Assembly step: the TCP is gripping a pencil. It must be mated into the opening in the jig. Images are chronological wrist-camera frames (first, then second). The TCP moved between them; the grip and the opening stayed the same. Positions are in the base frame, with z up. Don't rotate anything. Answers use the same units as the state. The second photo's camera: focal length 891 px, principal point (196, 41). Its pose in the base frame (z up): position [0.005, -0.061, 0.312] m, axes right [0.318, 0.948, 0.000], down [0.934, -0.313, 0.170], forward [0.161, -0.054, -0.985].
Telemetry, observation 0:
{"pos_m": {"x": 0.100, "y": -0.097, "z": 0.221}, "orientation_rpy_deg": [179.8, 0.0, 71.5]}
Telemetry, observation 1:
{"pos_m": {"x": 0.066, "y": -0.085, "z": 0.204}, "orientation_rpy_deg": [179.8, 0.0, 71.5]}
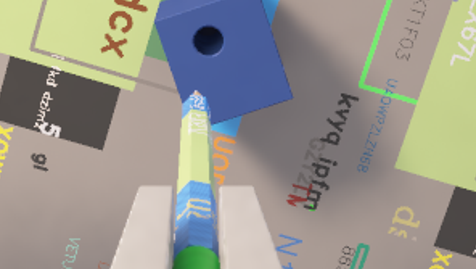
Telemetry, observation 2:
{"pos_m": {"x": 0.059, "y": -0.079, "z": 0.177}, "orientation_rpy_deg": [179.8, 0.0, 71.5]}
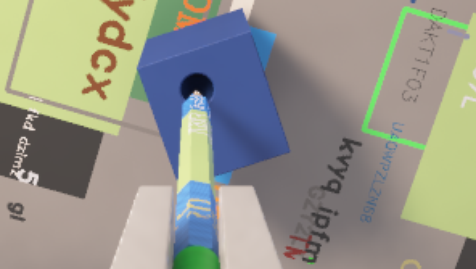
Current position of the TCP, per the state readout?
{"x": 0.059, "y": -0.079, "z": 0.177}
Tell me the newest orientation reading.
[179.8, 0.0, 71.5]
